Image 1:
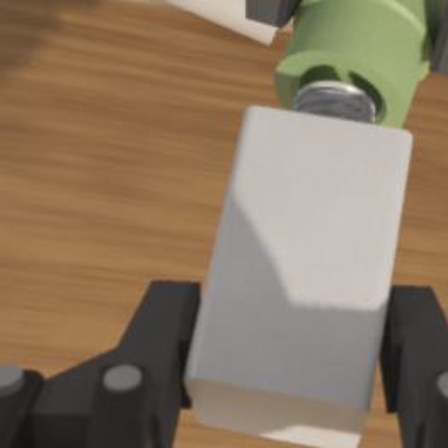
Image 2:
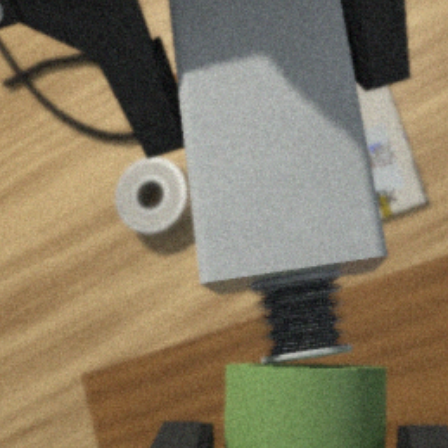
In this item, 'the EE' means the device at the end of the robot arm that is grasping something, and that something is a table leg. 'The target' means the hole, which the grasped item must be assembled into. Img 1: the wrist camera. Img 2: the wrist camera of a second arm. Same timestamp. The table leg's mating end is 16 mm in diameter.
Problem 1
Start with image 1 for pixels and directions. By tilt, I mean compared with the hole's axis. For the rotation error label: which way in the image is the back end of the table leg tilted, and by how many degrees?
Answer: Right, 9°
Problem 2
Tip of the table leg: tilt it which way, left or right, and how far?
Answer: 9° to the right
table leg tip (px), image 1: (335,105)
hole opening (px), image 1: (338,100)
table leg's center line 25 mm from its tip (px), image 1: (313,217)
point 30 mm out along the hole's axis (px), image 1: (284,229)
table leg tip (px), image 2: (307,358)
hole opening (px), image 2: (306,365)
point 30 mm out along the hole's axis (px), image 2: (308,185)
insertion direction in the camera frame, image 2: [-0.01, 1.00, -0.05]
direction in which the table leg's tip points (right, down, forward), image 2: [0.15, 0.99, -0.05]
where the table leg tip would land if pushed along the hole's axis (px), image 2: (307,365)
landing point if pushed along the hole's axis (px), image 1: (337,100)
